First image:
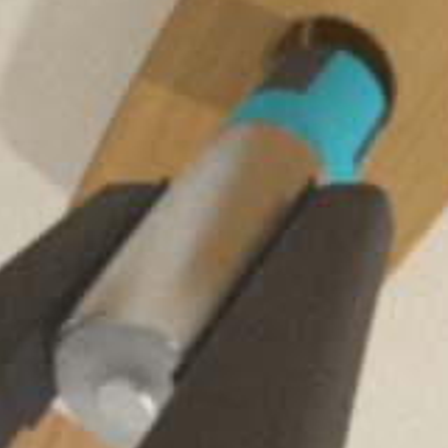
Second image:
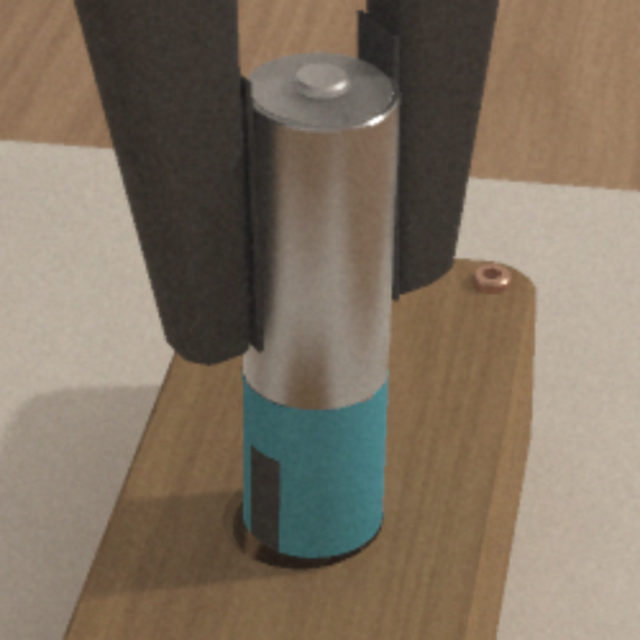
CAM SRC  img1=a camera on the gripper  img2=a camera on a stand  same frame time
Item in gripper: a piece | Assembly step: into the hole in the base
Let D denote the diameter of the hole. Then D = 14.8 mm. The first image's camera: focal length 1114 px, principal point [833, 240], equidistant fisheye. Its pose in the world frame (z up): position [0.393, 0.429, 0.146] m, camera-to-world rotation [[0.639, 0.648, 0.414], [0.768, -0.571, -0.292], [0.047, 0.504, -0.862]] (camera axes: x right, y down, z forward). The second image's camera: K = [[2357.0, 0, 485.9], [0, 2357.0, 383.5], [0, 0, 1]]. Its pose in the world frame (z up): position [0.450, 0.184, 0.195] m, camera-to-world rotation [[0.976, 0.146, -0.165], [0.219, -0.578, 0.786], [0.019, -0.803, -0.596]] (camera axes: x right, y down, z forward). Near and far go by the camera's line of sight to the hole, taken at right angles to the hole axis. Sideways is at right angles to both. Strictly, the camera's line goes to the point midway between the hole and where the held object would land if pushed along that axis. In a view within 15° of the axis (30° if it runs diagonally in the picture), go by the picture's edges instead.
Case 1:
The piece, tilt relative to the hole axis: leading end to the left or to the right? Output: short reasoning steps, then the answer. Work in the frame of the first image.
Leading end at [324, 104]
50 mm back along its center line: [129, 395]
If it were straight, that would be at [106, 383]
The difference has a component of 25.3 px to the right
At about 13.3 px/mm, that's 25.3 / 13.3 = 1.9 mm
Its rear end leans asin(1.9 / 50) = 2° that way, so its leading end points to the left
Answer: left

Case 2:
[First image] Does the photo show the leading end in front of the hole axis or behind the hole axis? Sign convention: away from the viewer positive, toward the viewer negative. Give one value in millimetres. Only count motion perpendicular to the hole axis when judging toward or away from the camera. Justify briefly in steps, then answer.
The first image: leading end at [324, 104], hole at [327, 82]
The second image: leading end at [312, 515], hole at [303, 516]
Let g be the gap along the axis, d the offset away from the first image's camera, and s the offset to the right in the first image
s ≈ 1.4 mm
In the first image it looks 2.0 mm out along the axis: 0.52 g + 0.86 d - 0.01 s = 2.0
In the second image it looks 0.1 mm out along the axis: 0.77 g - 0.61 d - 0.19 s = 0.1
Solving: g = 1.6 mm, d = 1.4 mm
Answer: 1.4

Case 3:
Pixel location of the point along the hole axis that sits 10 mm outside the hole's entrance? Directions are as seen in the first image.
[293, 120]

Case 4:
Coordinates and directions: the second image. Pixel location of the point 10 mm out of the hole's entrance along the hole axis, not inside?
[300, 440]

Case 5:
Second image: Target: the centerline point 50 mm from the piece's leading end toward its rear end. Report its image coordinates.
[321, 87]

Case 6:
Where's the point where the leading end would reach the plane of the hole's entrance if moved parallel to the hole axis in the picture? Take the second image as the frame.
[313, 526]

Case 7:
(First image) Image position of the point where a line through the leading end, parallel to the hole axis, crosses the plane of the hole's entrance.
[329, 99]
